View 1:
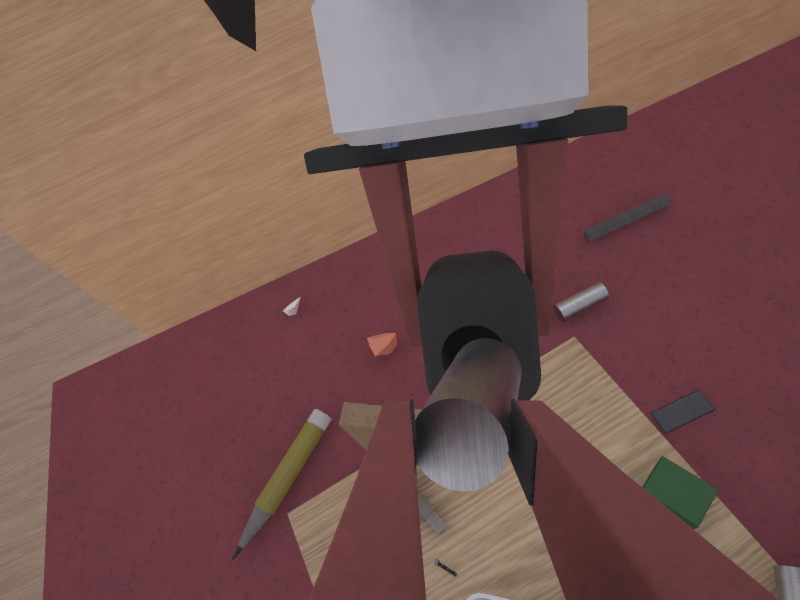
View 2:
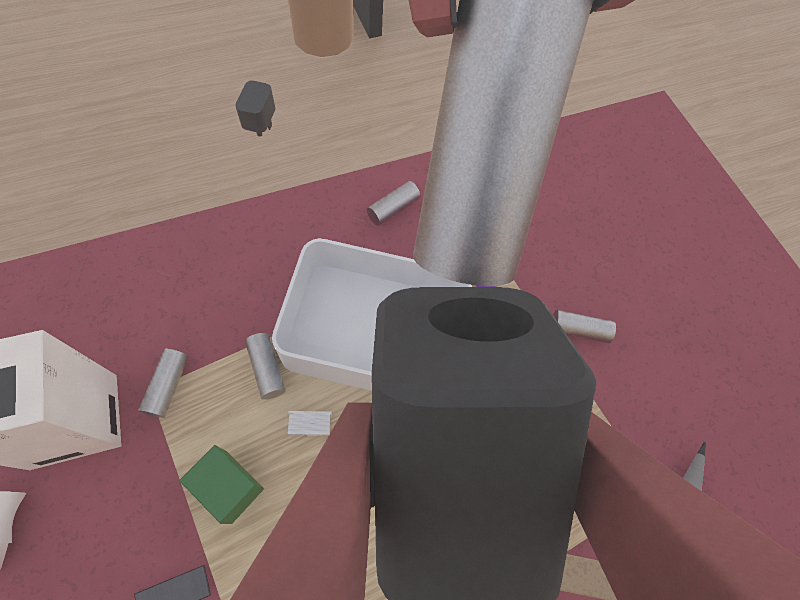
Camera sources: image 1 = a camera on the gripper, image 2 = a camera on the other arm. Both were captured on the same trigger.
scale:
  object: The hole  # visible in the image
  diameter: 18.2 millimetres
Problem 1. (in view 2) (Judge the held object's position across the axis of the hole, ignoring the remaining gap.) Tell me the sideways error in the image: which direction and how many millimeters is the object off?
Left, 3.3 mm

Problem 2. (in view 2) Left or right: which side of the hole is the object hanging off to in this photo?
left

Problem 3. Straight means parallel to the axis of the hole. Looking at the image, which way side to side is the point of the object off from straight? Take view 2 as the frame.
Left

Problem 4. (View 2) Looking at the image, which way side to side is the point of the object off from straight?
Left

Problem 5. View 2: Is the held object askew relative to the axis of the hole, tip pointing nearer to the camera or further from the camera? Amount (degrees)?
further, 1°

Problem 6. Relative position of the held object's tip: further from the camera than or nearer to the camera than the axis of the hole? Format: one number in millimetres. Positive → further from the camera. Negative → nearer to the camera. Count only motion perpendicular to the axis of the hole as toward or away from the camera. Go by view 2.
0.6

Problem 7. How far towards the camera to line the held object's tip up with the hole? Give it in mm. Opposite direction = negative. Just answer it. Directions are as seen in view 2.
0.6
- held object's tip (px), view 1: (486, 370)
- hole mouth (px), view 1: (473, 356)
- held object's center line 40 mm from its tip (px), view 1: (462, 434)
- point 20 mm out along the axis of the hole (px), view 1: (475, 382)
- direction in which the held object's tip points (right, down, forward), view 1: [0.28, -0.17, 0.95]
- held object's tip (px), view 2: (464, 263)
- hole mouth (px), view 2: (480, 317)
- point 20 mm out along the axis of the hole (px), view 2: (488, 202)
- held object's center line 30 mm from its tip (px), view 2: (508, 70)
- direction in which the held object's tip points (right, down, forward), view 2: [-0.16, 0.89, 0.42]
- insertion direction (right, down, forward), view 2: [0.00, 0.92, 0.38]
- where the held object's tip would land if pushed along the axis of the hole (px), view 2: (461, 314)
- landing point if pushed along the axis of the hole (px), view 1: (485, 359)

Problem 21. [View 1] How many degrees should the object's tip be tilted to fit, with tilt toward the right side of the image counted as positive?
-9°

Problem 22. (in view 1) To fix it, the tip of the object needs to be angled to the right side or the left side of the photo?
It needs to be angled to the left side.
